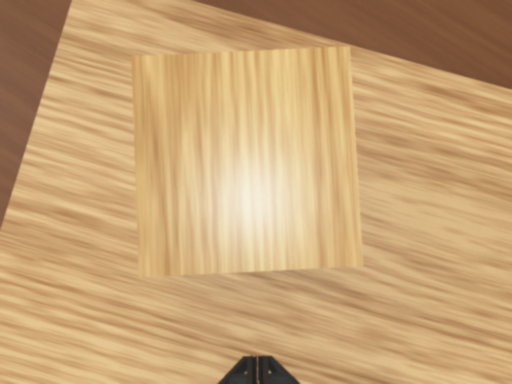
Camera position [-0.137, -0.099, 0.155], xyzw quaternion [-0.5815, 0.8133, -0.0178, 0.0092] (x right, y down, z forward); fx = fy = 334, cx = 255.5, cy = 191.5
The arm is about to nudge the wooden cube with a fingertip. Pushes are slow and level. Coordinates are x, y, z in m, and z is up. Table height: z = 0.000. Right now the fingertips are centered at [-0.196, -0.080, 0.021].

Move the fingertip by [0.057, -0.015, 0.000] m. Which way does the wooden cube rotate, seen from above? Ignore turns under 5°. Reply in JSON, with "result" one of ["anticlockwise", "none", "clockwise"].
{"result": "none"}

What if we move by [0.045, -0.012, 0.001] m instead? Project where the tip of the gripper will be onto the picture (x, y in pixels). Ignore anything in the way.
[249, 243]

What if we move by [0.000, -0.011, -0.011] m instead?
[281, 340]
